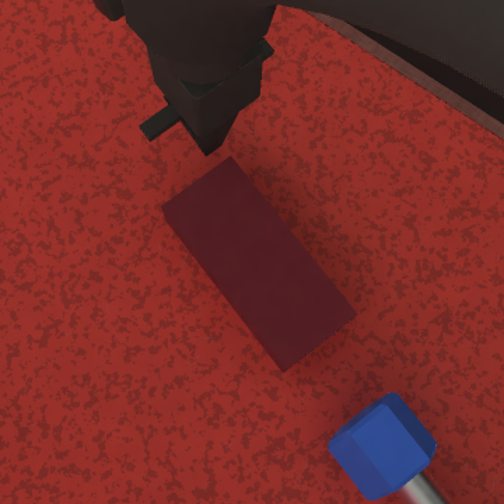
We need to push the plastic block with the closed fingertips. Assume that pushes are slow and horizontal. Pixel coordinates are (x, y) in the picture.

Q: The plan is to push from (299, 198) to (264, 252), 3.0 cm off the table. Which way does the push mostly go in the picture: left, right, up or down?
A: down

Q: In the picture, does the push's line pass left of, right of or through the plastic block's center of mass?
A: Through it

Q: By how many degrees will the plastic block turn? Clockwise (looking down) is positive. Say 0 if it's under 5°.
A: 0
